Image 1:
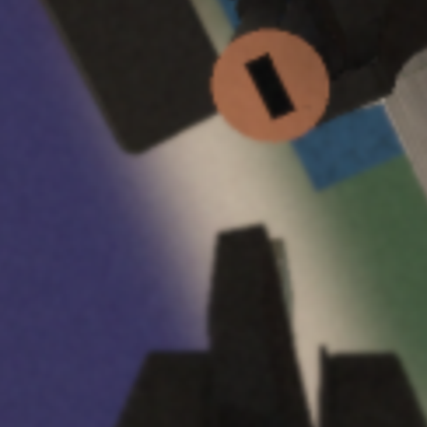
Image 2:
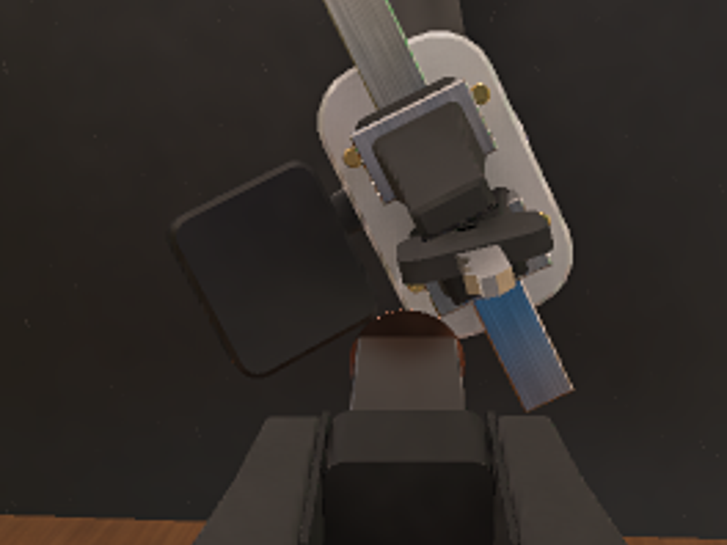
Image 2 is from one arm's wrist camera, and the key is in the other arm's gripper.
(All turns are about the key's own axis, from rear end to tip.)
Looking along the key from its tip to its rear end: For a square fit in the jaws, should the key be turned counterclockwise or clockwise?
Counterclockwise
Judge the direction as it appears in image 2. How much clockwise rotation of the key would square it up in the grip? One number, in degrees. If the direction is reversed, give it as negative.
-13
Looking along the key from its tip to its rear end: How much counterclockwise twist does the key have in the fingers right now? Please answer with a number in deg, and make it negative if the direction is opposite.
-13
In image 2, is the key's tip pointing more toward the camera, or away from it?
Toward
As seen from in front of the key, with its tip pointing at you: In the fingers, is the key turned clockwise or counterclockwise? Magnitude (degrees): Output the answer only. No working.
13° clockwise
